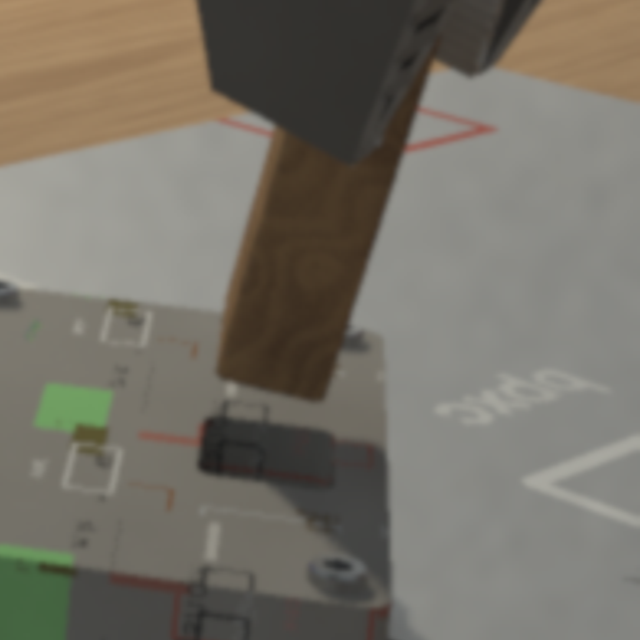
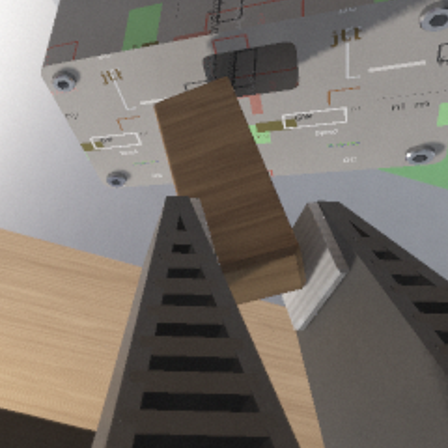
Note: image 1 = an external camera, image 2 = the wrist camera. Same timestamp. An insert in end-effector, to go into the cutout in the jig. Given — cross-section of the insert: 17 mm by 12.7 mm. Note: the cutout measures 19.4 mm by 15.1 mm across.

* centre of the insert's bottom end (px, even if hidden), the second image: (194, 108)
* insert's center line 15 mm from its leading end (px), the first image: (302, 252)
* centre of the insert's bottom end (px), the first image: (272, 352)
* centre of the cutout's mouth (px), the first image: (267, 451)
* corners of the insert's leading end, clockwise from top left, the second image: (157, 103), (223, 78), (231, 113), (169, 135)
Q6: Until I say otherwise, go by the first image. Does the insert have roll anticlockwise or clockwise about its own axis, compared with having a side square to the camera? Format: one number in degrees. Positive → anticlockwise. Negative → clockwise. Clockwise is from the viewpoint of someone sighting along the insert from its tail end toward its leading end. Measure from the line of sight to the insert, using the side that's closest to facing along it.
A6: 6
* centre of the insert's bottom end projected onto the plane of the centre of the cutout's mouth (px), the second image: (198, 82)
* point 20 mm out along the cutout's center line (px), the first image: (284, 285)
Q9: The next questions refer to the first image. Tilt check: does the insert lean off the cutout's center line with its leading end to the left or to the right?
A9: left
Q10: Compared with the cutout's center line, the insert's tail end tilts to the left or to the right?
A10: right
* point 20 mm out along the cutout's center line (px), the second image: (245, 143)
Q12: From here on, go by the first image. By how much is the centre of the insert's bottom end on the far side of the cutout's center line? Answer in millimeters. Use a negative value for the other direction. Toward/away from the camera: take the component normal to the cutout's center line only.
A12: 11.8
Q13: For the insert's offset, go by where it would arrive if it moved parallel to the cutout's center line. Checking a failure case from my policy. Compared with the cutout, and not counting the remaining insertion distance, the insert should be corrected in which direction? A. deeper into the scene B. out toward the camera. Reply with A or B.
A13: B
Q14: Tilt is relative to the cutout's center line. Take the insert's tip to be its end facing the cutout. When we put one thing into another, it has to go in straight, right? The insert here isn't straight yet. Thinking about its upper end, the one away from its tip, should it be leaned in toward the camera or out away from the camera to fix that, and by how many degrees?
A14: Out away from the camera, 18 degrees.
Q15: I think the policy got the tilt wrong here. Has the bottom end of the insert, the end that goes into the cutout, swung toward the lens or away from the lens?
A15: away
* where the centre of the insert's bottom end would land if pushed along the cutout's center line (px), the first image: (265, 415)
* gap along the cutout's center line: 7.9 mm
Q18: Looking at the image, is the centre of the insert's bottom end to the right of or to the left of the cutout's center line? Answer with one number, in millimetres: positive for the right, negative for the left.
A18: -0.6
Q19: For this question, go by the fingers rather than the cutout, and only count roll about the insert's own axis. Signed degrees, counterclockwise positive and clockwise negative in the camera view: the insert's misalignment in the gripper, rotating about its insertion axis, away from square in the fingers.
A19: 29°
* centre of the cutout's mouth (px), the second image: (250, 72)
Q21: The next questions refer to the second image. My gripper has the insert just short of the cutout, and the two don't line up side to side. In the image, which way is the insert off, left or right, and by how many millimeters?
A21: Left, 11.4 mm
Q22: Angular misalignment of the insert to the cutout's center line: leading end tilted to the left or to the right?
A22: left
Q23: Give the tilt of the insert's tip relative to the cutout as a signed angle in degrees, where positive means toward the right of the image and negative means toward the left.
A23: -16°
